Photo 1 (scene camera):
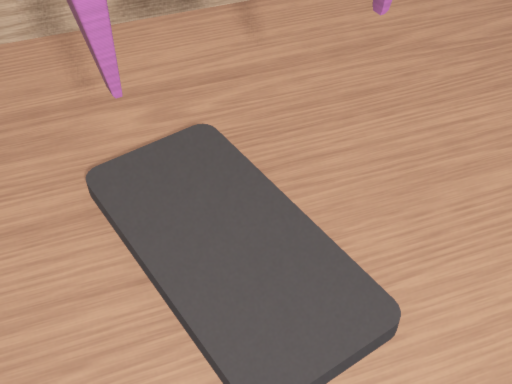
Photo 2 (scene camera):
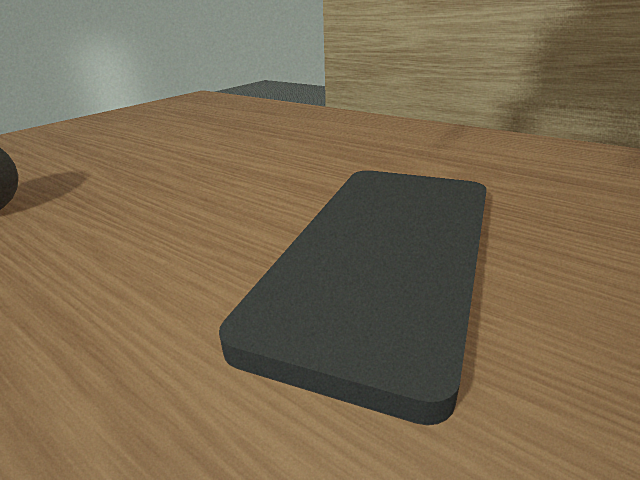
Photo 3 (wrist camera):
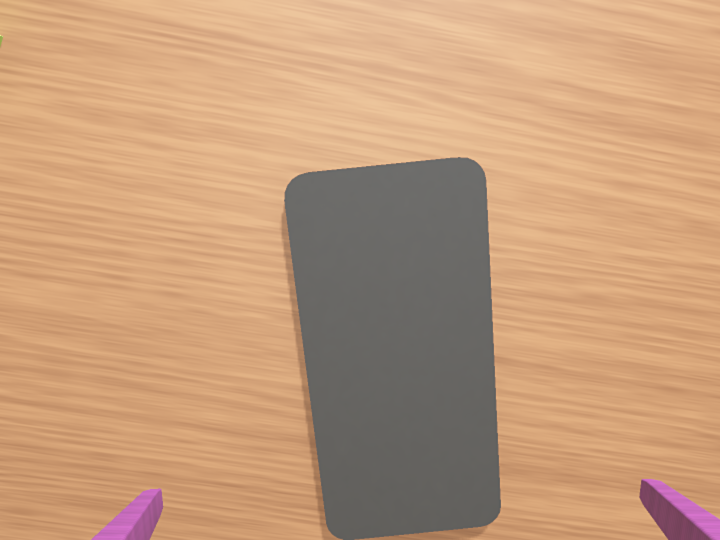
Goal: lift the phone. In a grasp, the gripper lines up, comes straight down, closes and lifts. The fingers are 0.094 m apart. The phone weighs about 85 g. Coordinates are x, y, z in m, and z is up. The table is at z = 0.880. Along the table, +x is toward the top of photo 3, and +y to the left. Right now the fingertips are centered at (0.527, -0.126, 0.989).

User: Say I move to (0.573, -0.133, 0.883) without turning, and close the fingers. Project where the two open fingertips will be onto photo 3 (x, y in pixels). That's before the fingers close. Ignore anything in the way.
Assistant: (271, 208) and (518, 205)

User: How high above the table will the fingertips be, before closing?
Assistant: 0.003 m

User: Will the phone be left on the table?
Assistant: No.

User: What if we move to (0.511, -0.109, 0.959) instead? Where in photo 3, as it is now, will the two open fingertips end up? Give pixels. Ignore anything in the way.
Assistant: (143, 480) and (505, 472)

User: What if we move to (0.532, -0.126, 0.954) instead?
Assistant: (208, 395) and (569, 389)

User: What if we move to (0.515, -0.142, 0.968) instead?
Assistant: (264, 486) and (653, 478)

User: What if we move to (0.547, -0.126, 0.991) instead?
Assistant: (148, 408) and (660, 399)

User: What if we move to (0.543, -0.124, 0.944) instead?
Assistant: (211, 338) and (551, 334)

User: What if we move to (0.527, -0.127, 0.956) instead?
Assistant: (212, 416) and (575, 410)

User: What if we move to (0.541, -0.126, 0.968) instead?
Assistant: (189, 385) and (597, 379)
